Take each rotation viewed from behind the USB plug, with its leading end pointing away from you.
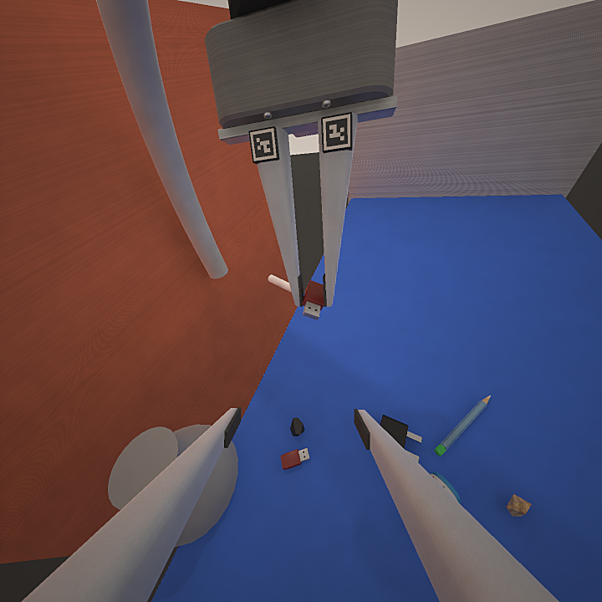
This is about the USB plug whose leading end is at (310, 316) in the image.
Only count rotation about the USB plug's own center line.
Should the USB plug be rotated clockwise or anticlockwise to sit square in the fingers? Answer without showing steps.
Clockwise
